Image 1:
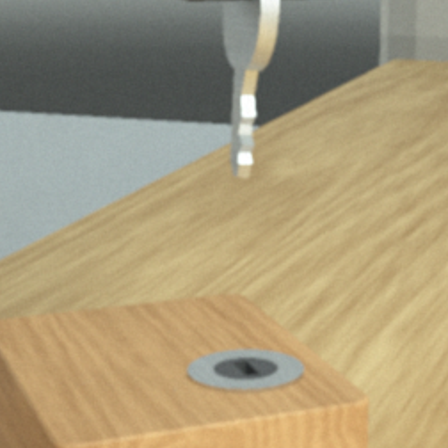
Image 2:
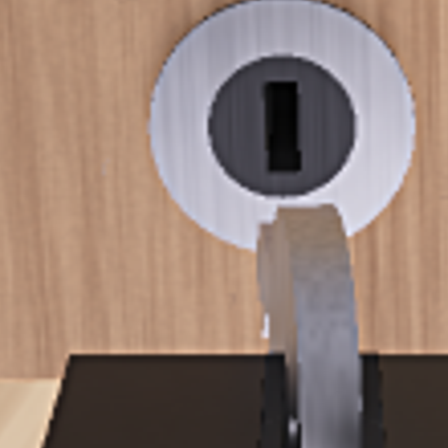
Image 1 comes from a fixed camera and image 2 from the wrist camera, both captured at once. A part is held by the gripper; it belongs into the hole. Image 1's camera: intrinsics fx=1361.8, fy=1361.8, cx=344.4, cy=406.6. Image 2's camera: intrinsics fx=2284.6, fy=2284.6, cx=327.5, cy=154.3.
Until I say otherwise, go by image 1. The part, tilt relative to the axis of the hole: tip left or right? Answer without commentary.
Left
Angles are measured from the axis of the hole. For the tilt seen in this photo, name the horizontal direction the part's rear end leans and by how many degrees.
Right, 4°
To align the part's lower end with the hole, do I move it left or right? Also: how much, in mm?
0.2 mm right
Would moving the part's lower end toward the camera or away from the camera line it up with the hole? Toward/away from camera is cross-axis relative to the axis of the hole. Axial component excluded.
Toward
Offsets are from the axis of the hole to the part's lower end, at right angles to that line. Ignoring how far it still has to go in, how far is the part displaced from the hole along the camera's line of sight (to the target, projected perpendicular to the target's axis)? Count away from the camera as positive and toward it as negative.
+0.7 mm
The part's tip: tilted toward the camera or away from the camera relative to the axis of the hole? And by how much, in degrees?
5° toward
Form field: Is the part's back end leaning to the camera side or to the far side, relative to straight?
The back end leans 5° to the far side.
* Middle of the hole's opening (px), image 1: (245, 368)
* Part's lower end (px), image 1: (241, 176)
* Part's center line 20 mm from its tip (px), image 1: (246, 78)
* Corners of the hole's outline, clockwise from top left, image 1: (231, 362), (246, 361), (260, 373), (245, 375)
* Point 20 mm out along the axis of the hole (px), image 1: (244, 280)
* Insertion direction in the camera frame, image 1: [-0.01, 0.93, 0.37]
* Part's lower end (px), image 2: (273, 262)
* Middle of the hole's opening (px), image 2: (282, 127)
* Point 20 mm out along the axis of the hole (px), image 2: (278, 188)
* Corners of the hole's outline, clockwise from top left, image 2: (263, 82), (297, 81), (301, 171), (266, 172)
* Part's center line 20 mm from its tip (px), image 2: (294, 340)
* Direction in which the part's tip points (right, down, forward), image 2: [-0.10, -0.22, 0.97]
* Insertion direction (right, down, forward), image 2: [0.00, -0.28, 0.96]
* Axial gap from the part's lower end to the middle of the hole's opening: 42.2 mm
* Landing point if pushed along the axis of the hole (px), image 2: (282, 119)
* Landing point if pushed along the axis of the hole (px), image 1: (244, 367)
